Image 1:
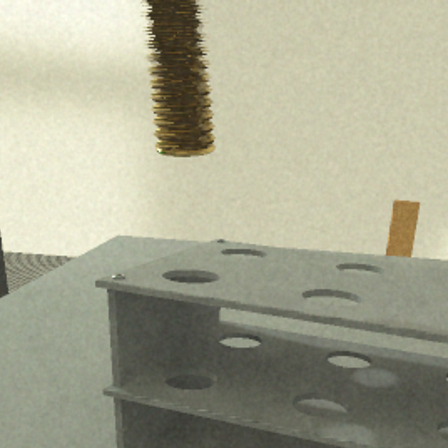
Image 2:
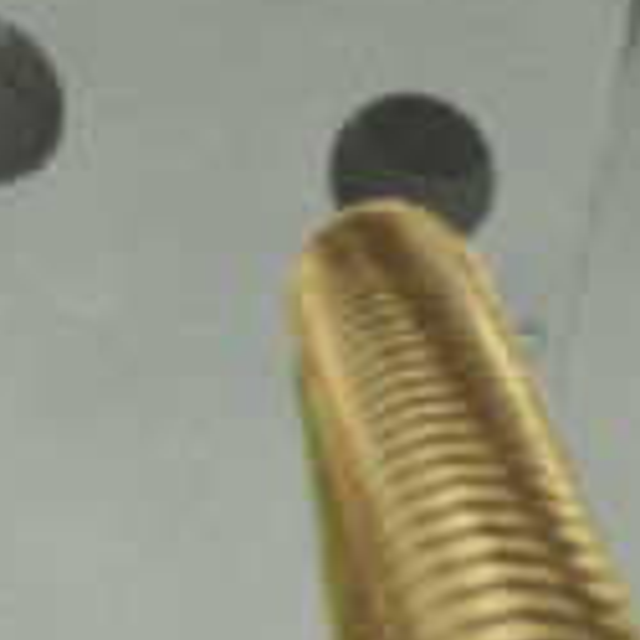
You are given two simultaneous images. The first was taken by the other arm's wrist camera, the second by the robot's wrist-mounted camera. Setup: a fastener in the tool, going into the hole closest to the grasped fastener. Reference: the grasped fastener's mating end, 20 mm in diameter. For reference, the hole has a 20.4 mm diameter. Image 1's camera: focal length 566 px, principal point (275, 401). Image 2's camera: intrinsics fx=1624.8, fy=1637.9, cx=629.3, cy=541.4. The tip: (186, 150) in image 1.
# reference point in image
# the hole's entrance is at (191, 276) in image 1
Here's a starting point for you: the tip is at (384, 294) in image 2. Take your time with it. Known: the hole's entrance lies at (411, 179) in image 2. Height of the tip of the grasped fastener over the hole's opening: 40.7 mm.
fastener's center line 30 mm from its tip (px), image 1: (176, 41)
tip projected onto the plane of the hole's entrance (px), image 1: (186, 275)
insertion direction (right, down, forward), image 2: [-0.05, -0.43, 0.90]
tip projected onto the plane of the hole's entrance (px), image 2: (413, 194)
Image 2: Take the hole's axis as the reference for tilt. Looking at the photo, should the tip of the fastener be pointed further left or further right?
It should be pointed further right.
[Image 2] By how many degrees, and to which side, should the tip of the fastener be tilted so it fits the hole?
10° to the right
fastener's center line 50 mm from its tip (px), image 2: (450, 525)
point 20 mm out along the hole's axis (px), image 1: (191, 217)
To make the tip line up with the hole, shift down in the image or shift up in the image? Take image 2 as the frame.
up
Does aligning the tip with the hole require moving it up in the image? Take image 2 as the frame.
yes
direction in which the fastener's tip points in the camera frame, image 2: [-0.23, -0.47, 0.86]
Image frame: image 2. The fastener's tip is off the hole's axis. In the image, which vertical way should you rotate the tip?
Down
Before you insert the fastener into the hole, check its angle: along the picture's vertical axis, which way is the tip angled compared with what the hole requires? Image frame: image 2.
Up
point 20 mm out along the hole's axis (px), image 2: (398, 221)
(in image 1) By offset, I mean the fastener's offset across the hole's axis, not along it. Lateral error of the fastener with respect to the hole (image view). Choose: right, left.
Left
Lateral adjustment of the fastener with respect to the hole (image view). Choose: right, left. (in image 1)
Right
